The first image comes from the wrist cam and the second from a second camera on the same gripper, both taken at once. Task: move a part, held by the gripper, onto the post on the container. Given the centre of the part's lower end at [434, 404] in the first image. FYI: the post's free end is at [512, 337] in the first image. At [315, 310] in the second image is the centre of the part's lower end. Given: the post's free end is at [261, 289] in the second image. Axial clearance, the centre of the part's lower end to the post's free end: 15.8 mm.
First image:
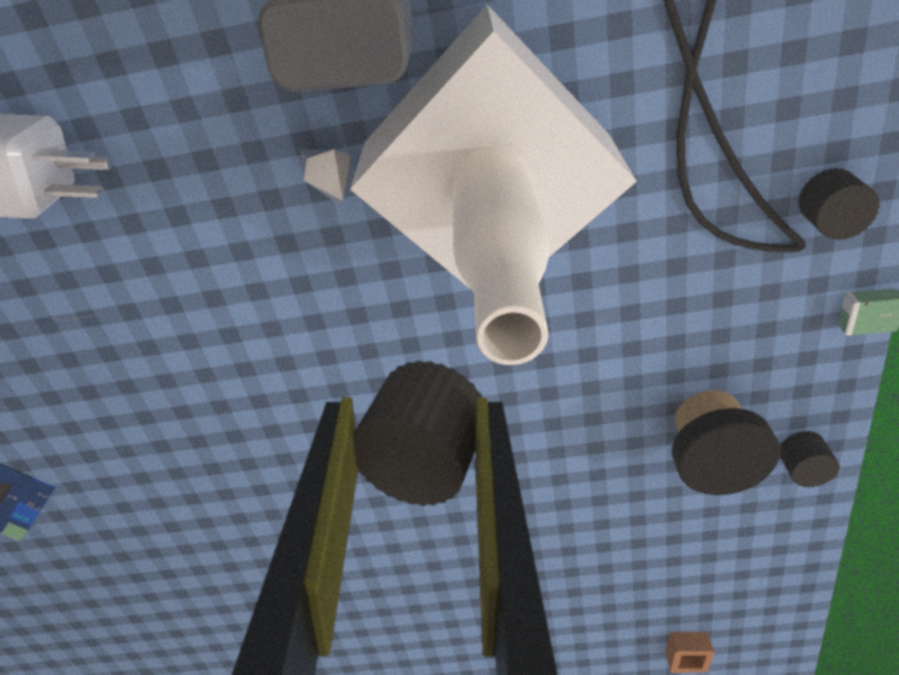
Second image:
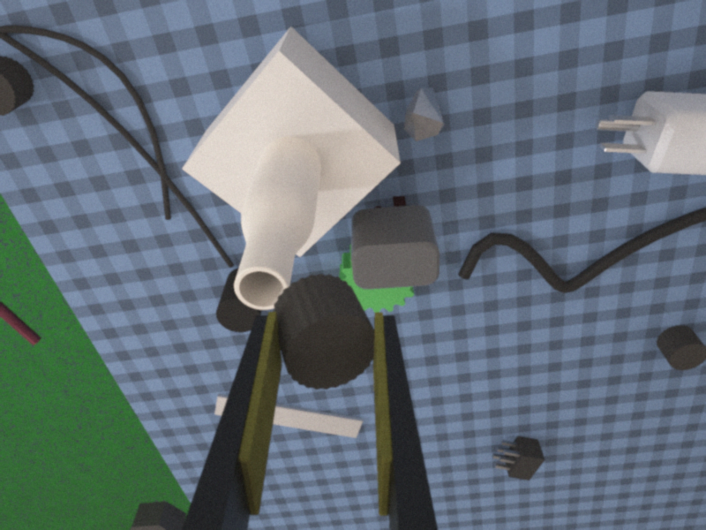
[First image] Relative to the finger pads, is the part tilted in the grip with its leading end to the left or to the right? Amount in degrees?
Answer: Right, 17°
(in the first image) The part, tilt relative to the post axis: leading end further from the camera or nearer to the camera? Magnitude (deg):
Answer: Nearer, 1°
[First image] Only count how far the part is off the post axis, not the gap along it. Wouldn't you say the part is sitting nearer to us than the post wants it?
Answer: No
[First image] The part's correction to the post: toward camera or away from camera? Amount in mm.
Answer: Toward camera, 4.4 mm.
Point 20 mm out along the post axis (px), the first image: [519, 397]
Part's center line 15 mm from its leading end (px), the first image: [408, 457]
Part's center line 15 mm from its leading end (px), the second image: [330, 349]
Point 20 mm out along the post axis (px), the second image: [249, 337]
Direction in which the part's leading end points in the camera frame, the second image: [-0.29, -0.52, 0.81]
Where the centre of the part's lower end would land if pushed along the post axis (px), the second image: [318, 273]
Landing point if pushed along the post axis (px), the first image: [435, 357]
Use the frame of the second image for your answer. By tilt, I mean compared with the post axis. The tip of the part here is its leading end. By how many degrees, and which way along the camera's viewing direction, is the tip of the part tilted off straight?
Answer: 5° away from the camera
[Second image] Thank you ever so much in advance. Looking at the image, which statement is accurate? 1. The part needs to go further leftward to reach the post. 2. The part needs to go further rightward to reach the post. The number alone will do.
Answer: 1
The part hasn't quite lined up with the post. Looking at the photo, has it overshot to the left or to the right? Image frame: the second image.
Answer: It has overshot to the right.
